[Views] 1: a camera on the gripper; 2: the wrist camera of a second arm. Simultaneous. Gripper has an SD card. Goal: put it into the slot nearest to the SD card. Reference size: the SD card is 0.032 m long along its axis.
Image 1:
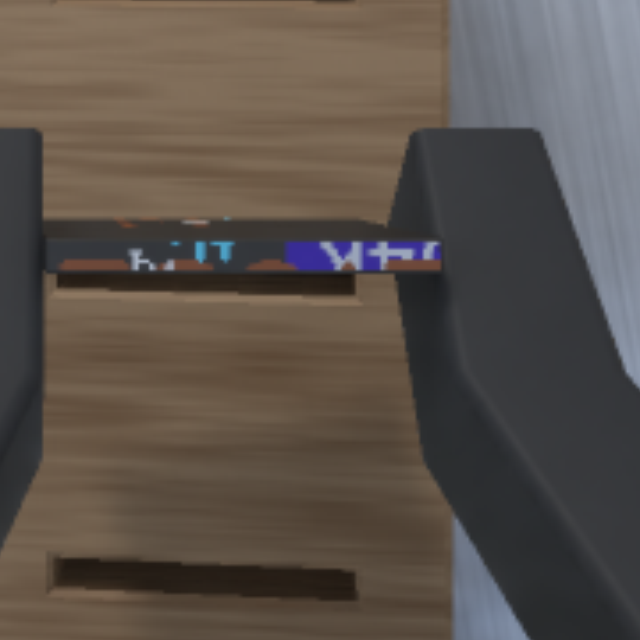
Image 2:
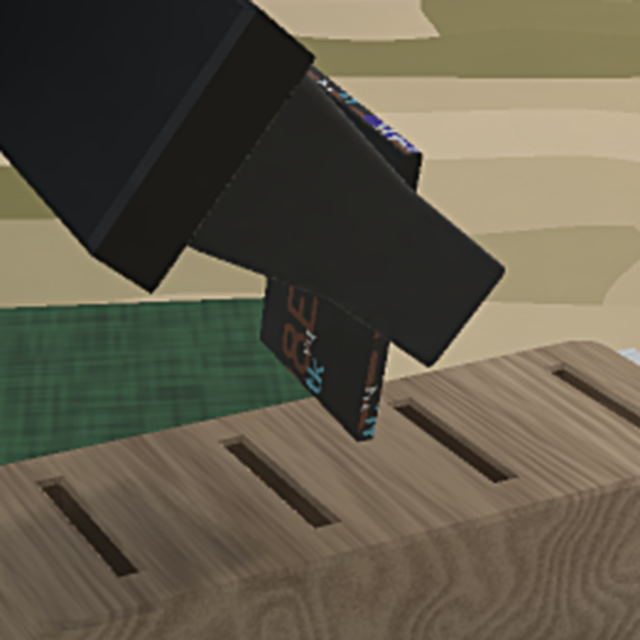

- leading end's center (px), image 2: (313, 389)
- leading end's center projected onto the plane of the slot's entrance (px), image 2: (313, 470)

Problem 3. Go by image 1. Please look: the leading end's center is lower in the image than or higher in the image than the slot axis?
higher

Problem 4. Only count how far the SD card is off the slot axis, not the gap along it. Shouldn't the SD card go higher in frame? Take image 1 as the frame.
No

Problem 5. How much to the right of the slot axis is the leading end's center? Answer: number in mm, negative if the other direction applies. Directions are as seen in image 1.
-0.1
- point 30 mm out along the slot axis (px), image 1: (183, 341)
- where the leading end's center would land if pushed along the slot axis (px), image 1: (203, 218)
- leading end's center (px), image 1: (197, 232)
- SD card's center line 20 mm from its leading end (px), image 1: (223, 245)

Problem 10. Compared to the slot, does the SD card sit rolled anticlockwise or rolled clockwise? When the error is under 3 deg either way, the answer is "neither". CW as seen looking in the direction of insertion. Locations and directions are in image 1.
neither
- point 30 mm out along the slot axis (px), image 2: (274, 221)
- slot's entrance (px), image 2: (277, 479)

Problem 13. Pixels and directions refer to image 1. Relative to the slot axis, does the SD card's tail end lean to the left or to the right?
right
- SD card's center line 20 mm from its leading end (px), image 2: (338, 220)
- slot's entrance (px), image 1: (204, 279)

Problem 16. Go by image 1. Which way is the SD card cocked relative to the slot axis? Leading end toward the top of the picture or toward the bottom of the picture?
down

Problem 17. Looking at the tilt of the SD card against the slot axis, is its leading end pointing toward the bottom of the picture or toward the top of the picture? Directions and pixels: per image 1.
down

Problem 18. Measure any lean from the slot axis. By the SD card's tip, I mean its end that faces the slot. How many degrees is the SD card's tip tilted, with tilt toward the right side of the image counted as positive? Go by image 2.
-7°

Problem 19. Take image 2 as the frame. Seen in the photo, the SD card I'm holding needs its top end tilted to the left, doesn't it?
Yes
